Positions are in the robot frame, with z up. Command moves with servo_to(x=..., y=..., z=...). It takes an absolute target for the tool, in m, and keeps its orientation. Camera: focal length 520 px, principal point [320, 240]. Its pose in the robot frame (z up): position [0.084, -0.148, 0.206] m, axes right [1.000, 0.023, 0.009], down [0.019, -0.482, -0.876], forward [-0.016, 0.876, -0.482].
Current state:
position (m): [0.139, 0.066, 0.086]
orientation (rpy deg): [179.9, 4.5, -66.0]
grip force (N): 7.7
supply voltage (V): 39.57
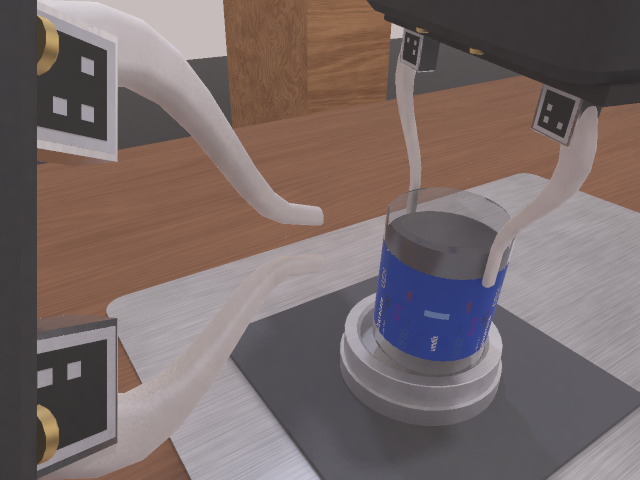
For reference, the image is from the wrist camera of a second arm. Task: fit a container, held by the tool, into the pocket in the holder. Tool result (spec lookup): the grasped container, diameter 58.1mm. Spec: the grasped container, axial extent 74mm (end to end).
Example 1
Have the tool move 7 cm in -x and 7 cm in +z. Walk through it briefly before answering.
Now at [0.139, 0.066, 0.086]
Move by [-0.070, 0.000, 0.070]
x: 0.139 - 0.070 = 0.069
y: 0.066 + 0.000 = 0.066
z: 0.086 + 0.070 = 0.156
Answer: servo_to(x=0.069, y=0.066, z=0.156)

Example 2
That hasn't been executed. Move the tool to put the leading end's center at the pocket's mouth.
servo_to(x=0.138, y=0.073, z=0.084)
